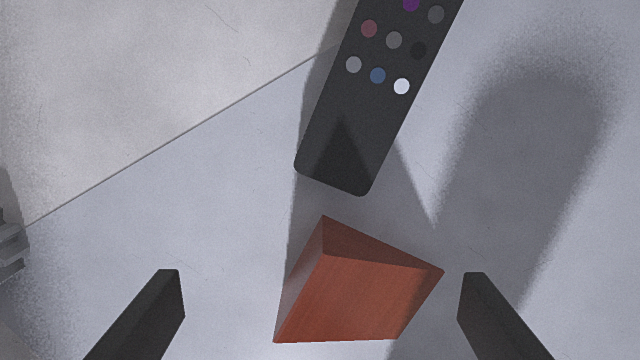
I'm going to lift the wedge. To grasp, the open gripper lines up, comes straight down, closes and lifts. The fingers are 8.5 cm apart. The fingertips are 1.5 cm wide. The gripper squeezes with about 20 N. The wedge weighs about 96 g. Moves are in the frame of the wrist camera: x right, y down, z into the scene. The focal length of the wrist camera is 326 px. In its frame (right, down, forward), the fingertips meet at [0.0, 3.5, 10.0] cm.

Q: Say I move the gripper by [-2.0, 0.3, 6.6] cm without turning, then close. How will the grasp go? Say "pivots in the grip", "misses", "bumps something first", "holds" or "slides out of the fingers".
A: bumps something first

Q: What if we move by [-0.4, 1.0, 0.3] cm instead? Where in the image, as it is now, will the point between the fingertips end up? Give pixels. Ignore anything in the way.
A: [309, 323]

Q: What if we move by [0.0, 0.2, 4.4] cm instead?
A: [320, 263]

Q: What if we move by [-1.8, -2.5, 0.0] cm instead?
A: [260, 213]
